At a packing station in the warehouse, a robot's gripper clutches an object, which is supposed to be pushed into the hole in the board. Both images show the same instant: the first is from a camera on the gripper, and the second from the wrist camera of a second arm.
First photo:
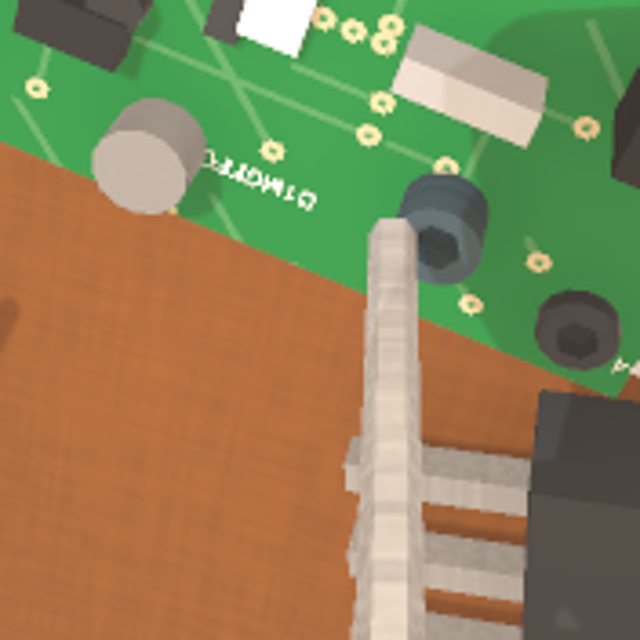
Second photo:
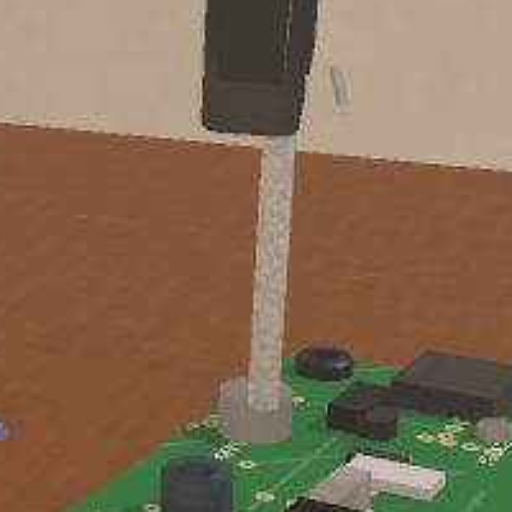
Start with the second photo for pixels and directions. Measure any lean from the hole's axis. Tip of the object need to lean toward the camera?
Yes

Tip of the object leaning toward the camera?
No

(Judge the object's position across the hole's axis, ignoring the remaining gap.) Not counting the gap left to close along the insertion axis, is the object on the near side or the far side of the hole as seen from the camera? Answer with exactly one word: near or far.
far

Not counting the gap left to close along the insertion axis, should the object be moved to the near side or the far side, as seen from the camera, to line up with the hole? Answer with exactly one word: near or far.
near

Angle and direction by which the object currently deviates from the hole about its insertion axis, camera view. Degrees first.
20° counterclockwise

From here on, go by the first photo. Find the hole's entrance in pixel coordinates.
(435, 248)

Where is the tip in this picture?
(392, 232)

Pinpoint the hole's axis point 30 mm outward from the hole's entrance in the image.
(336, 633)

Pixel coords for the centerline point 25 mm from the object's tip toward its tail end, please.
(390, 560)

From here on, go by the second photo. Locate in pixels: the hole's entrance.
(197, 469)

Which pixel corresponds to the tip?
(263, 404)

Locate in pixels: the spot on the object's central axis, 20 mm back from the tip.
(275, 202)

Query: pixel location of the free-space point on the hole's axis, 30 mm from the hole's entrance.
(207, 143)

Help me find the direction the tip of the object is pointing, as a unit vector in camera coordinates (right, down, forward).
[0.01, 0.88, 0.47]

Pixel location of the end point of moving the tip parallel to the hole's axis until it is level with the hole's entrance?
(260, 466)

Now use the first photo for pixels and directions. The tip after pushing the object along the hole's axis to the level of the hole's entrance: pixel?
(409, 180)
